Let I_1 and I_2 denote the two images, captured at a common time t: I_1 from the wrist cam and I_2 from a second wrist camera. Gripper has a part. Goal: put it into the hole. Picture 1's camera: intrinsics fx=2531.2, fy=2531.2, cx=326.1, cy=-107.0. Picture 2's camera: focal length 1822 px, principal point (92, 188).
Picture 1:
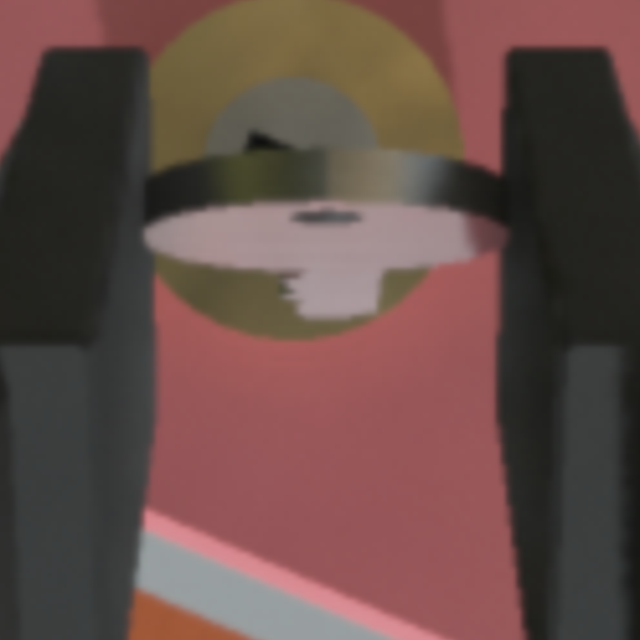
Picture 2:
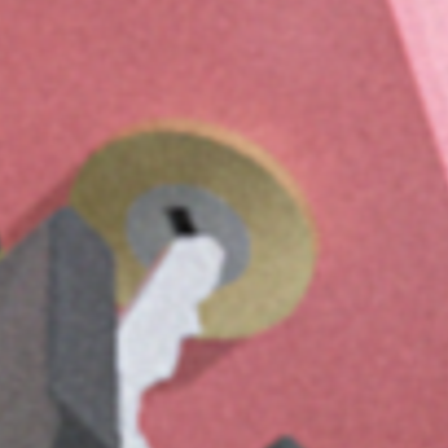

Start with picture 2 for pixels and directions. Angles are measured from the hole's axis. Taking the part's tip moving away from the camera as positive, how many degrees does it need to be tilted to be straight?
9°
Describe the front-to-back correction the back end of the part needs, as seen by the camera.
Leaning toward the camera
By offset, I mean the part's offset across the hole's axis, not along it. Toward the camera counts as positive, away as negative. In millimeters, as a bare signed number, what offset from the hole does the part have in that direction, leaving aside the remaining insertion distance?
10
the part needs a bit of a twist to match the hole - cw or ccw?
cw
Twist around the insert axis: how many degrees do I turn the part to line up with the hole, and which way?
23°, clockwise
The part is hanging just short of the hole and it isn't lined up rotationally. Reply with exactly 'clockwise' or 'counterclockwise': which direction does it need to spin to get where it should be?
clockwise
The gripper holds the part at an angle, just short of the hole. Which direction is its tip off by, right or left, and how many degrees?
Right, 5 degrees
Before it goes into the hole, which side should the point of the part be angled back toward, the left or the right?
It should be angled back toward the left.
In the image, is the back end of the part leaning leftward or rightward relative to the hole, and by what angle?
Leftward, 5°
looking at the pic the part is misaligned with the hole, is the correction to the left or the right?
to the left
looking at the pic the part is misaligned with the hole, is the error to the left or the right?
to the right
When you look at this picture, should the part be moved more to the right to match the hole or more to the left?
left
